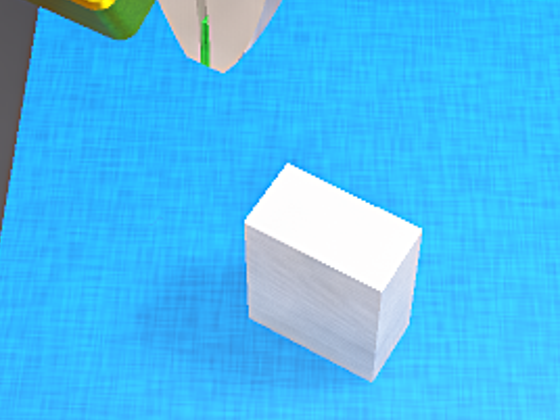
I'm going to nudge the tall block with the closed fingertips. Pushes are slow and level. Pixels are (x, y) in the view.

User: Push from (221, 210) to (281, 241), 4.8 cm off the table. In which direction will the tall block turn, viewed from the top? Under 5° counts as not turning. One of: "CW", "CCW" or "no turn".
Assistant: no turn

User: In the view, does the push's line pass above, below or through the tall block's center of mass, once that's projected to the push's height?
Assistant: Through it

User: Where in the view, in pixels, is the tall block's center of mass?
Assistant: (330, 276)

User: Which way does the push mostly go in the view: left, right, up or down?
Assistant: right
